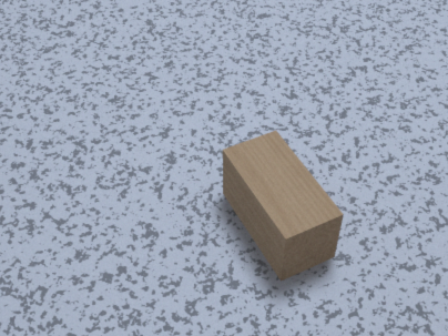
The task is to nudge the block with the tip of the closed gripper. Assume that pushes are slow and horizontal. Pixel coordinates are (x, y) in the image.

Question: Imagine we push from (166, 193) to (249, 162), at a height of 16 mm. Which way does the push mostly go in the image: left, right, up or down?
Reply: right

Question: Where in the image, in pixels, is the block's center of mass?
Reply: (278, 203)

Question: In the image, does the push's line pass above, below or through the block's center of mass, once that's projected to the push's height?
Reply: Above it

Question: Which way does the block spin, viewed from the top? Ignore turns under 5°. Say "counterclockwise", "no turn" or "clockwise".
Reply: clockwise
